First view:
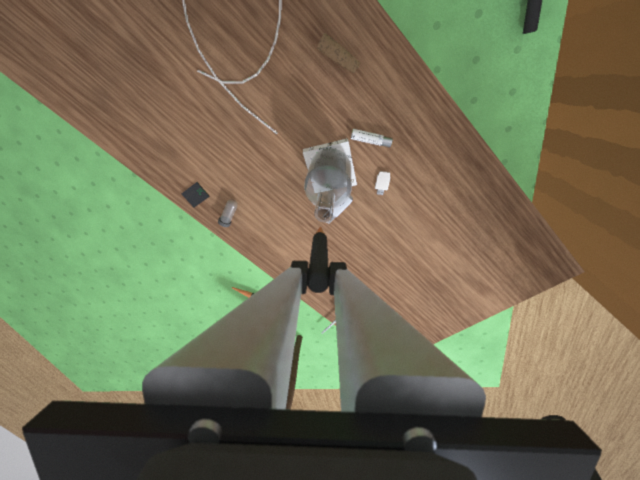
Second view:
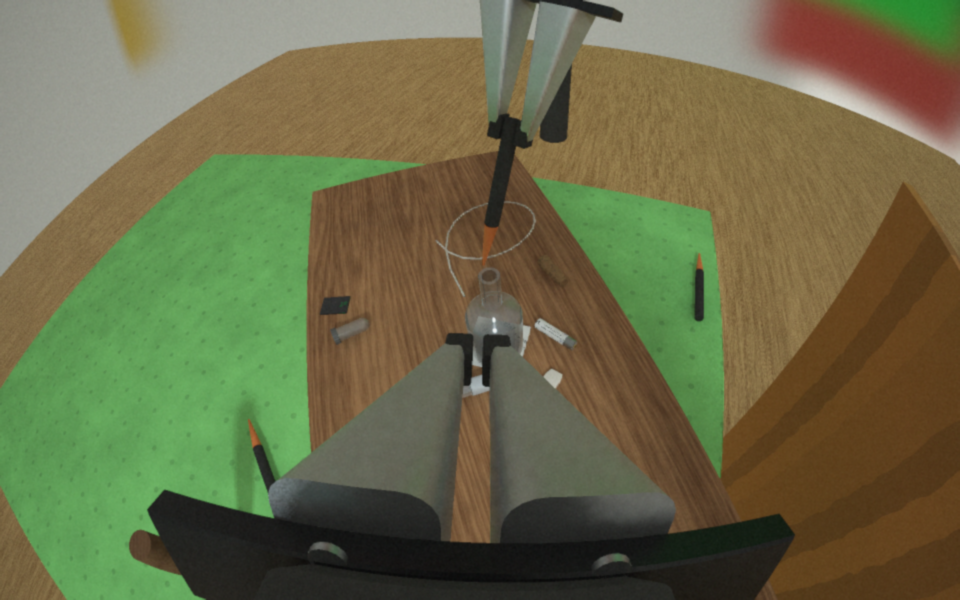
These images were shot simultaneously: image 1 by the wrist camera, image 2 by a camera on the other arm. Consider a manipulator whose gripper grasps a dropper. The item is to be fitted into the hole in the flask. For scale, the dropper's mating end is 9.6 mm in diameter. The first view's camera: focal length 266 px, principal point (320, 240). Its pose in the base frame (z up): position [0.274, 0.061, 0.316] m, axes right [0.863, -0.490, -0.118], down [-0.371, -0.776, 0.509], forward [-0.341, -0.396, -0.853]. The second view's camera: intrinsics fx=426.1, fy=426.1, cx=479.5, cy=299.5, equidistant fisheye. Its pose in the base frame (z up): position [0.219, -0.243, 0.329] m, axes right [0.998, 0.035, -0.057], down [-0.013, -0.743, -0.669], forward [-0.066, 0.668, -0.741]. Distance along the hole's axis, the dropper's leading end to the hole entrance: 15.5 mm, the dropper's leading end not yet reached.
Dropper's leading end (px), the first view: (320, 227)
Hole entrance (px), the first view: (323, 214)
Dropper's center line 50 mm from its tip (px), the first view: (319, 245)
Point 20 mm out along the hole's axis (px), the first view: (321, 227)
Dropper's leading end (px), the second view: (483, 264)
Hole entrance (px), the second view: (489, 275)
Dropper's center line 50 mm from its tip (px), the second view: (496, 202)
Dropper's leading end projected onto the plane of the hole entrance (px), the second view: (484, 278)
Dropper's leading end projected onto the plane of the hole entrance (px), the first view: (321, 217)
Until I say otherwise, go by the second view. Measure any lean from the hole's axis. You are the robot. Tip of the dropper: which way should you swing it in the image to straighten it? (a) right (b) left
a
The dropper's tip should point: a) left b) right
b
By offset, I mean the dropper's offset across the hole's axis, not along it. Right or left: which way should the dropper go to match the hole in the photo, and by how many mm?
Right, 3.4 mm
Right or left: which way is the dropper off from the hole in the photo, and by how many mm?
Left, 3.4 mm
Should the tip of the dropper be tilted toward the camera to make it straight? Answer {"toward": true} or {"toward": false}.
{"toward": false}
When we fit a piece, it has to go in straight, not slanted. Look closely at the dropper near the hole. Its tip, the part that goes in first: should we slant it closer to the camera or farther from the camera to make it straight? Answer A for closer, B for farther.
B
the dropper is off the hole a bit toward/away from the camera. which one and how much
toward, 2.1 mm
